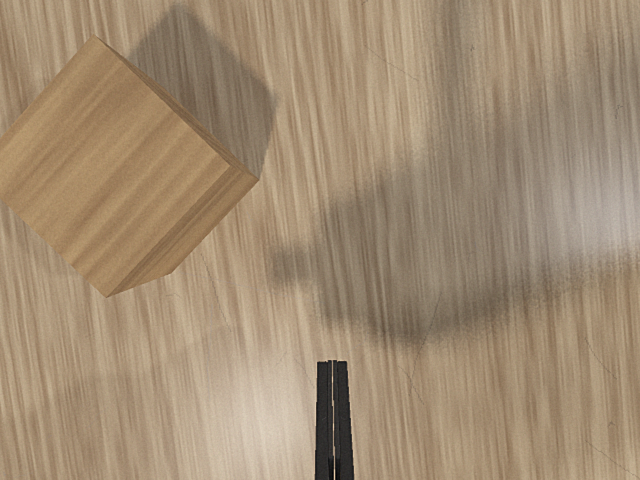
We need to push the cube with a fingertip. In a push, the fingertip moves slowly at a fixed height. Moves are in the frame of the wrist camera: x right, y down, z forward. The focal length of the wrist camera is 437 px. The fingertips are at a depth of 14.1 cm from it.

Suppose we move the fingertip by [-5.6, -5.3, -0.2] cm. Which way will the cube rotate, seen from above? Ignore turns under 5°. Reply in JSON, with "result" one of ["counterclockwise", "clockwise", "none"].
{"result": "none"}

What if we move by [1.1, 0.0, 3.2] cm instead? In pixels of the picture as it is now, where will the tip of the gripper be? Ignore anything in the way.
[357, 353]

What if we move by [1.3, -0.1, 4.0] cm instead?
[362, 347]

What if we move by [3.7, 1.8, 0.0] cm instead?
[448, 435]

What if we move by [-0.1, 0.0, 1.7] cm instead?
[329, 364]
